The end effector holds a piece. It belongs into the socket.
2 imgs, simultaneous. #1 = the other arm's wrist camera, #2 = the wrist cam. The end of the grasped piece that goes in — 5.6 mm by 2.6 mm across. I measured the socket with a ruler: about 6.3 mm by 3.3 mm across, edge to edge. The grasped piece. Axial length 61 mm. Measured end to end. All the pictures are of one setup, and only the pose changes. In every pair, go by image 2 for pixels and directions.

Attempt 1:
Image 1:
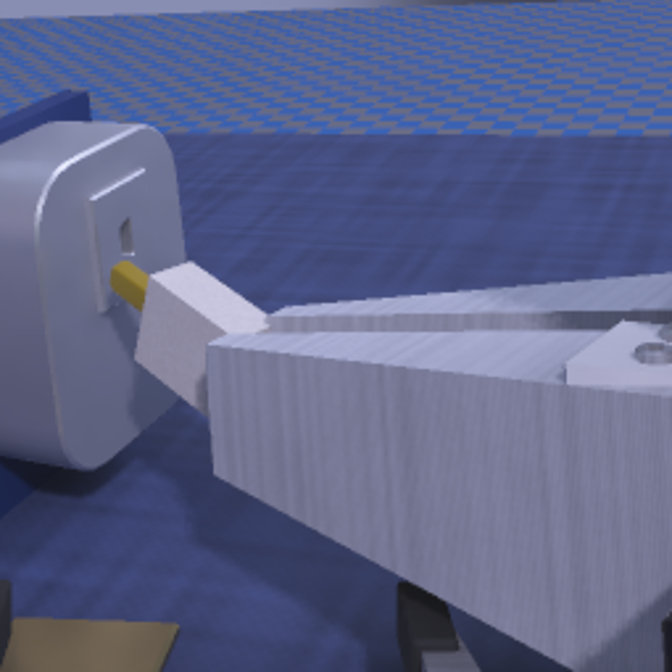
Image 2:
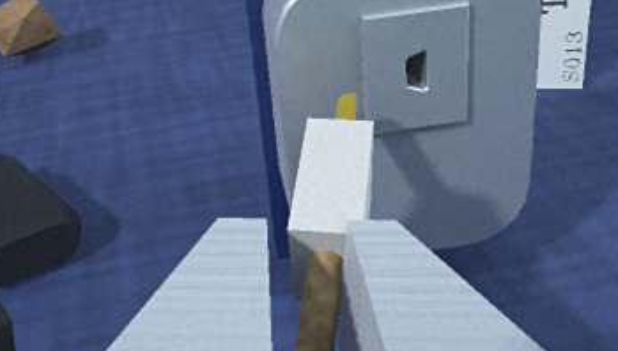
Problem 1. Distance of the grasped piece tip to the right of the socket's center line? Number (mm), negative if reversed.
-11.5

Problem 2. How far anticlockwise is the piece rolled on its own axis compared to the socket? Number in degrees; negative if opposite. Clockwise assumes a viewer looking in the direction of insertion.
-2

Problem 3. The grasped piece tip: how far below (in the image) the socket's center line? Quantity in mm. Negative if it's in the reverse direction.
2.6

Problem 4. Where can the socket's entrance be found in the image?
[416, 71]

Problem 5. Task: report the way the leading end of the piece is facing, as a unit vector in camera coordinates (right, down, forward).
[0.17, -0.74, 0.65]

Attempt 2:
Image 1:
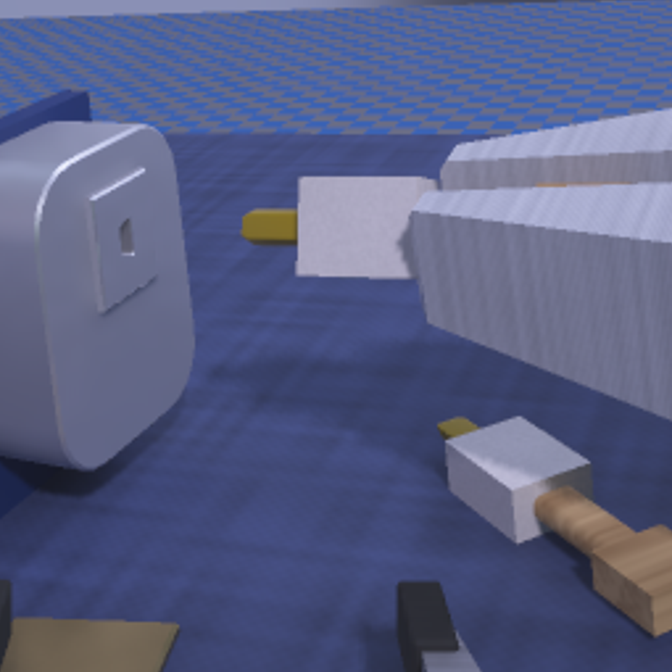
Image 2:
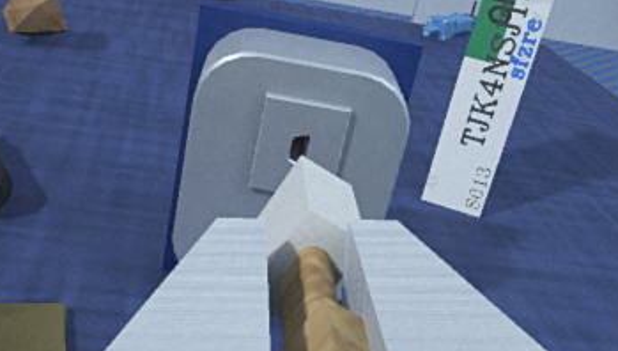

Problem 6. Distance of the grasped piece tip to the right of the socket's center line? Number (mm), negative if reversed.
-0.8

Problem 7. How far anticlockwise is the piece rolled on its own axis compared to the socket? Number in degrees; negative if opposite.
-22

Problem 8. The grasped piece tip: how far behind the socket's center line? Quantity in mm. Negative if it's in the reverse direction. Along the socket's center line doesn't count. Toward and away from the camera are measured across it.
-4.6

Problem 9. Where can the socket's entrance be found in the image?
[298, 150]

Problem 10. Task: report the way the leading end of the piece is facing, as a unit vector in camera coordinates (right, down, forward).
[0.01, -0.39, 0.92]

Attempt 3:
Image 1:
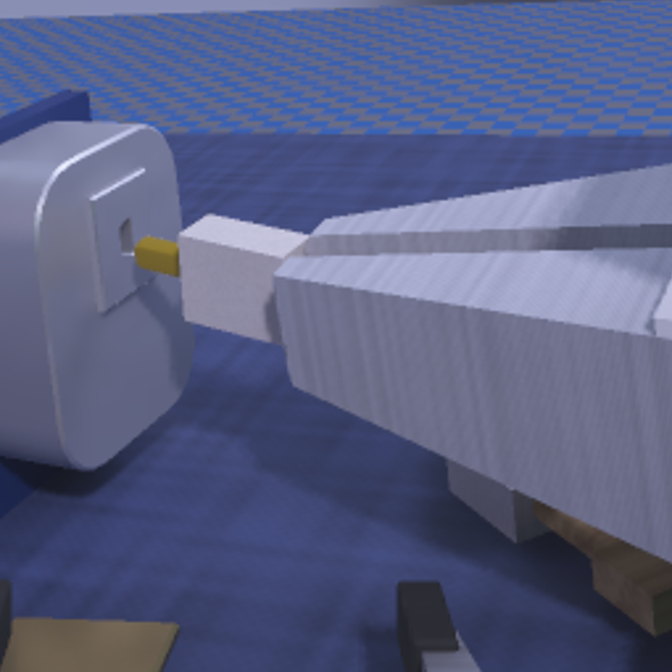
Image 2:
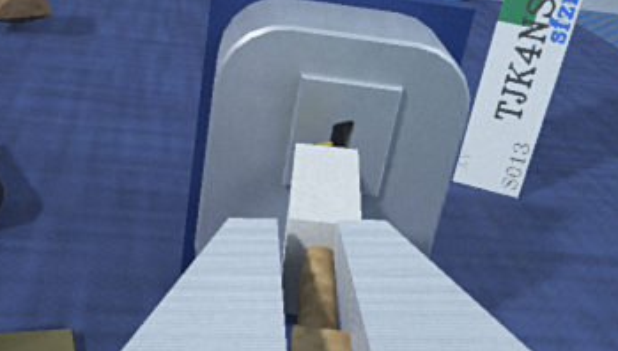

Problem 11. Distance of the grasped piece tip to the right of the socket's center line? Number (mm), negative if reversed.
-3.4

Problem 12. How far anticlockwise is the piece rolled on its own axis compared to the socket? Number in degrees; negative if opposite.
3

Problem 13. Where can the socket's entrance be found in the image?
[341, 138]

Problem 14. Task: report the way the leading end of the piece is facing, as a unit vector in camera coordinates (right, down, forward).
[0.09, -0.52, 0.85]

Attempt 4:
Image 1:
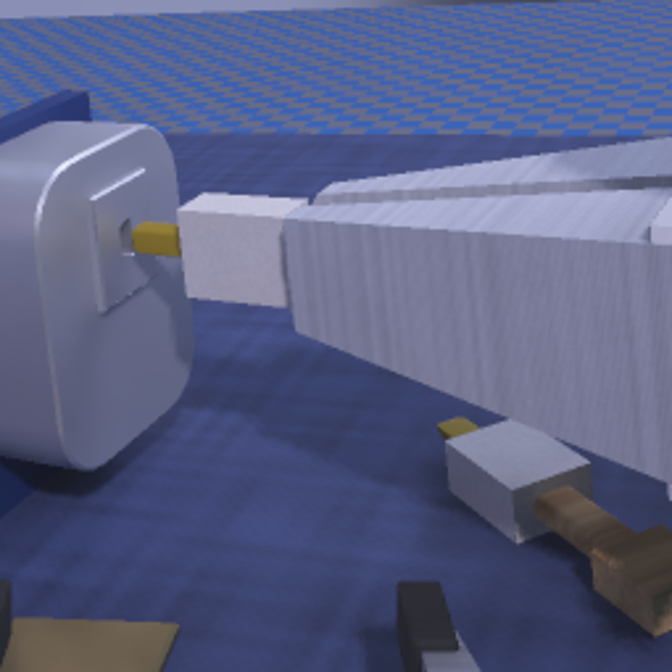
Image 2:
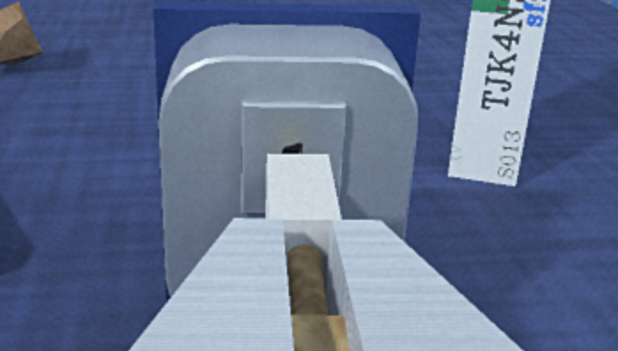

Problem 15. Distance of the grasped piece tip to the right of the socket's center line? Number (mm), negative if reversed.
0.0

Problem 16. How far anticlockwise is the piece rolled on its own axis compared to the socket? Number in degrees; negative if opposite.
0

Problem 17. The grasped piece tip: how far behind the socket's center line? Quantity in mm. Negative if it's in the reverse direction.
0.0

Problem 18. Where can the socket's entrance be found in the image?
[291, 161]

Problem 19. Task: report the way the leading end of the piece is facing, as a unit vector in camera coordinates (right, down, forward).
[0.00, -0.46, 0.89]
